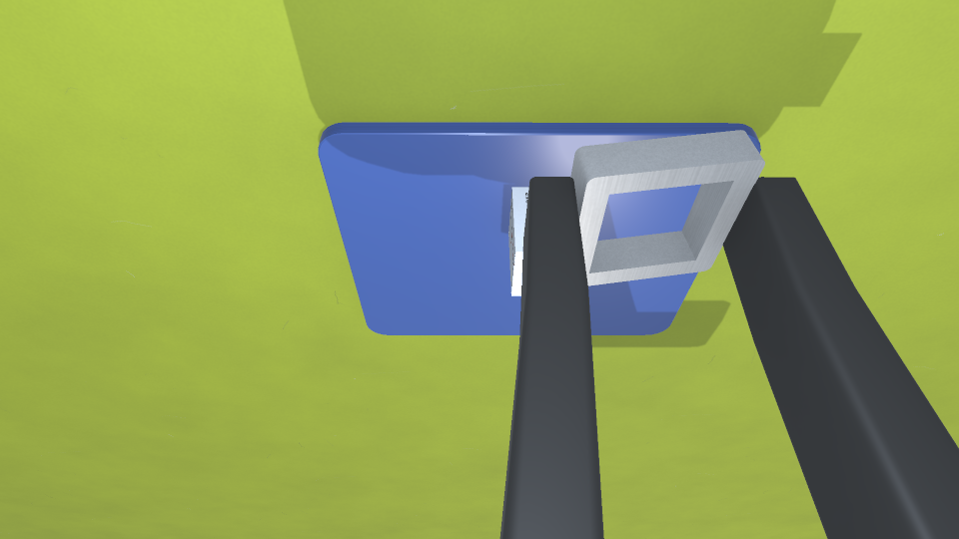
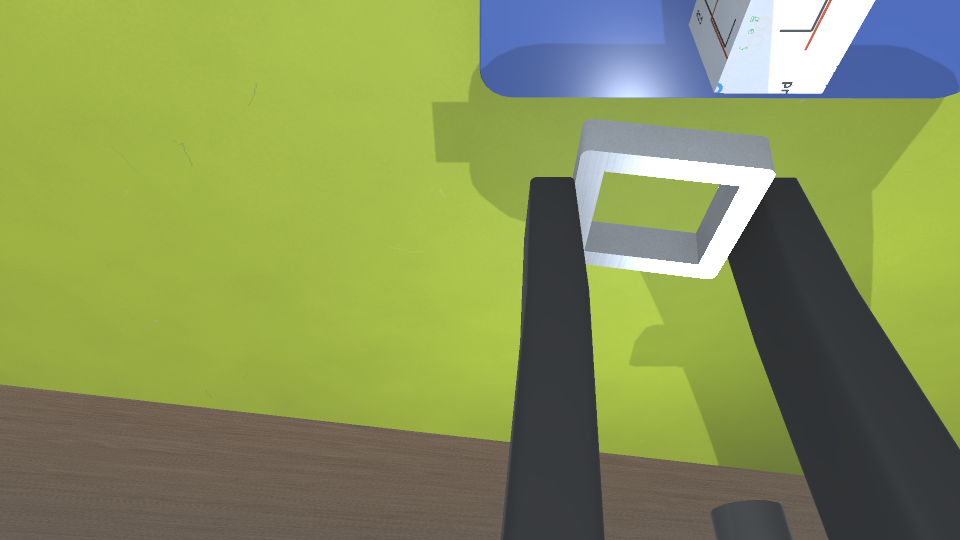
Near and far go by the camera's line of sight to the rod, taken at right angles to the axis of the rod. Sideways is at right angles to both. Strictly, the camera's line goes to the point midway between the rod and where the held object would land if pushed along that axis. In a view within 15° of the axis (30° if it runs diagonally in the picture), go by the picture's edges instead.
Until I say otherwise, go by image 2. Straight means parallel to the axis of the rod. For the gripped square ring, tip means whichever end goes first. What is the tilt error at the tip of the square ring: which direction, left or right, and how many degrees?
Right, 7.9°
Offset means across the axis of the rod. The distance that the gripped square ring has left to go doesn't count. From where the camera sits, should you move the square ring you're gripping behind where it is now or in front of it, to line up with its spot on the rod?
In front
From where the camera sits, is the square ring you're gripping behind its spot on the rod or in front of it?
Behind
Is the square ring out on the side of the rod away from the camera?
Yes
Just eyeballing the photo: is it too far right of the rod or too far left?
It's too far left.
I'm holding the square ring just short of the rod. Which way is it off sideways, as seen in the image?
Left.
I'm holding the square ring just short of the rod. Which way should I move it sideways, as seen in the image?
Right.
